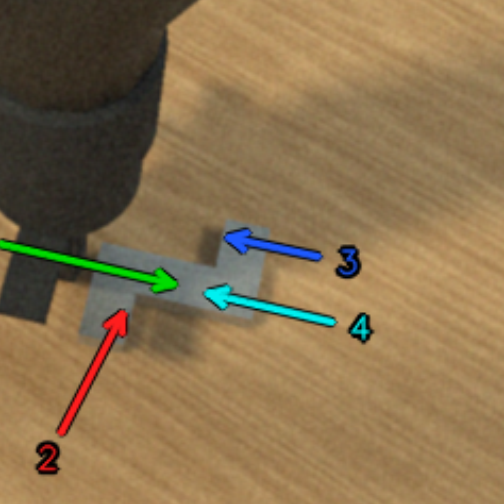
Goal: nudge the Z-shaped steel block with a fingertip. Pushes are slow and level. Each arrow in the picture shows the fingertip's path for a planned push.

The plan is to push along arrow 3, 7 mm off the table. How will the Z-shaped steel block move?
It slides, and turns counterclockwise by about 15° (seen from above).
